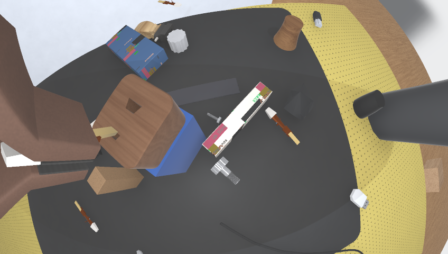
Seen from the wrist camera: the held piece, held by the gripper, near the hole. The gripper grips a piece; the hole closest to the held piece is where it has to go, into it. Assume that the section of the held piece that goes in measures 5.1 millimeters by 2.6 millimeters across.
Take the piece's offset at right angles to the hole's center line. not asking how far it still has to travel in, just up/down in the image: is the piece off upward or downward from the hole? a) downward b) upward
b
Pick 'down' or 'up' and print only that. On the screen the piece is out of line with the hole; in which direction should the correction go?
down
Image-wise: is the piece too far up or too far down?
Too far up
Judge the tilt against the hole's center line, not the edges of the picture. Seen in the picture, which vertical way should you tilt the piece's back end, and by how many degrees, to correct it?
Up, 17.8°
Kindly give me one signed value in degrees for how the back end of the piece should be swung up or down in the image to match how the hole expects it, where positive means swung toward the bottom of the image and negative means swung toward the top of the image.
-17.8°
